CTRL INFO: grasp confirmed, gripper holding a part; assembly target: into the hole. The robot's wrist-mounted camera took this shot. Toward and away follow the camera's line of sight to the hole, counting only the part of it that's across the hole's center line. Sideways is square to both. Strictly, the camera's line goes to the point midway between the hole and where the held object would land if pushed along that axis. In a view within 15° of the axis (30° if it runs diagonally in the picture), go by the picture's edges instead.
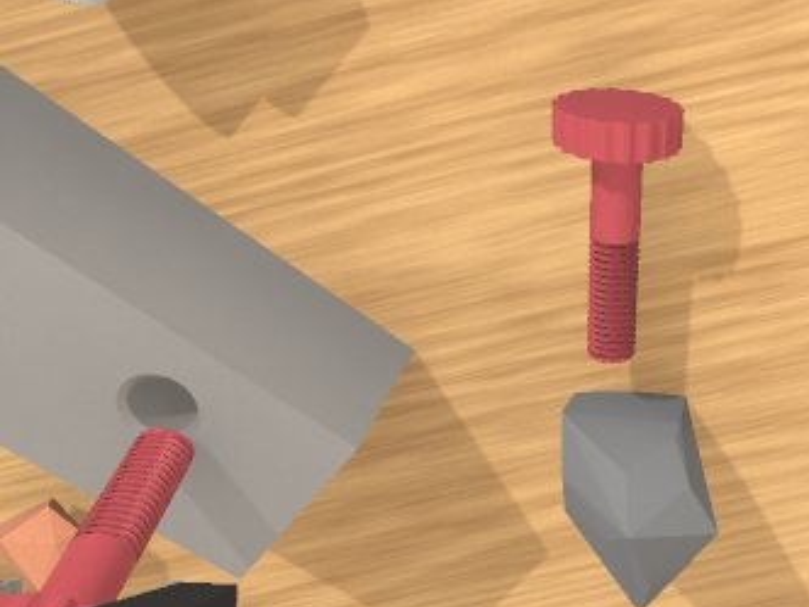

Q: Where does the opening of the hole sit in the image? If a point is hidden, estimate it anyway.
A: [158, 408]
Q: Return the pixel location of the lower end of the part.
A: [165, 448]
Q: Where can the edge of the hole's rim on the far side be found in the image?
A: [140, 428]
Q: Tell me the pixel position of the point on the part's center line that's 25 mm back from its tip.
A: [88, 578]
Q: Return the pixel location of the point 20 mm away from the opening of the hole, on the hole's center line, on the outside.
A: [77, 494]
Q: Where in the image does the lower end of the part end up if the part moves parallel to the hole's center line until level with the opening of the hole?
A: [171, 441]
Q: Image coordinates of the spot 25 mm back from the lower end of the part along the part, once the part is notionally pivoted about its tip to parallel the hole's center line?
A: [61, 565]
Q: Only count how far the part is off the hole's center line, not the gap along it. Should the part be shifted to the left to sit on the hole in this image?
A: Yes
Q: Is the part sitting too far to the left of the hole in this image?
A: No
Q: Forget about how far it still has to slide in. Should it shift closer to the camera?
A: Yes
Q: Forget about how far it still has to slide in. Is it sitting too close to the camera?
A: No
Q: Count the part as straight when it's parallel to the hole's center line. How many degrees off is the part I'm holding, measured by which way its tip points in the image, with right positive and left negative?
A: -8°
